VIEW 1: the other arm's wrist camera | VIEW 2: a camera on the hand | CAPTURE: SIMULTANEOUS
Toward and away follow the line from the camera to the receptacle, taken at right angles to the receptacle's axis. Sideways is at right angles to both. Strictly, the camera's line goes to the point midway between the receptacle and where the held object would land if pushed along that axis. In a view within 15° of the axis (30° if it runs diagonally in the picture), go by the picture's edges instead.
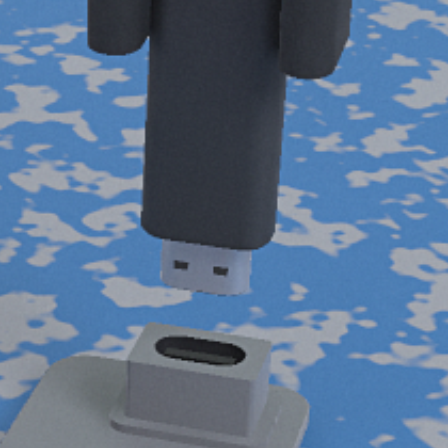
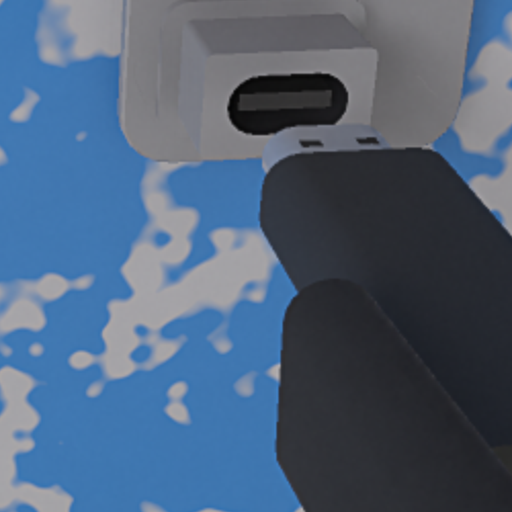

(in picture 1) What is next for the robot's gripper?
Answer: It's lined up and straight, so push it straight in.
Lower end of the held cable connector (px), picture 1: (204, 283)
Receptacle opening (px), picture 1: (200, 350)
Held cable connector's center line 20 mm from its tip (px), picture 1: (213, 136)
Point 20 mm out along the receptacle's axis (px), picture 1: (208, 209)
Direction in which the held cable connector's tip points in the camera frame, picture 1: [-0.03, 0.90, 0.44]
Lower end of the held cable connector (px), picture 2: (322, 152)
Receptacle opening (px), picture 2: (287, 104)
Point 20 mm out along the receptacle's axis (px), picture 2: (365, 211)
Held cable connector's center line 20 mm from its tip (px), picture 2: (411, 277)
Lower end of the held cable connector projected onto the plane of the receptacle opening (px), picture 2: (287, 104)
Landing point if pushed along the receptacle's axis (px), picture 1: (200, 350)
